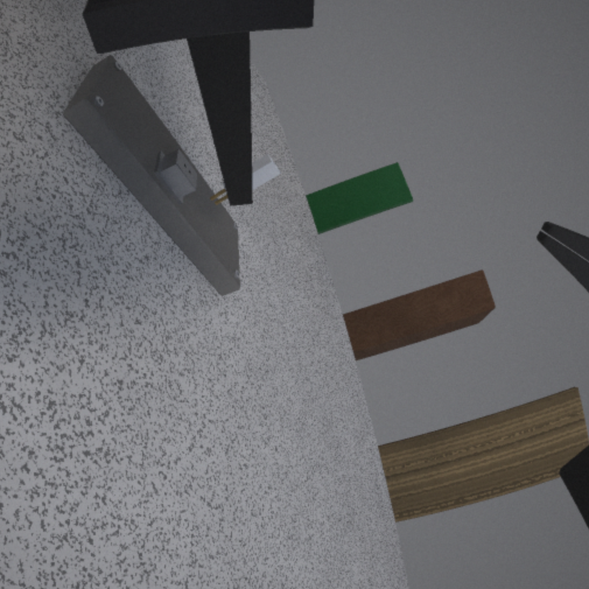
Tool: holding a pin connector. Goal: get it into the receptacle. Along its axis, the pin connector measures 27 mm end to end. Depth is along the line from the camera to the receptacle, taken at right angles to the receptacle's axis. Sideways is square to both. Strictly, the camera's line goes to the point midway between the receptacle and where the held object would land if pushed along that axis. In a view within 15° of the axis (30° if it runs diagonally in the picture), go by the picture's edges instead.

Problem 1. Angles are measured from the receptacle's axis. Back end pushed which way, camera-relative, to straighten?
Toward the camera.

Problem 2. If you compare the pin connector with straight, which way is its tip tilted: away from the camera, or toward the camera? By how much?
Toward the camera, 6 degrees

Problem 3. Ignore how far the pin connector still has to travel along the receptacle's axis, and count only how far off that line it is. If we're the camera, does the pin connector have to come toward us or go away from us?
away from us

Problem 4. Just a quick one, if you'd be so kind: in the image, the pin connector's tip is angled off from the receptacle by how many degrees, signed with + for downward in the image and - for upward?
+8°

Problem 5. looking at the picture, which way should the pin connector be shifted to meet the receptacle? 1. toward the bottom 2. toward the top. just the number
2

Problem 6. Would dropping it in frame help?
No
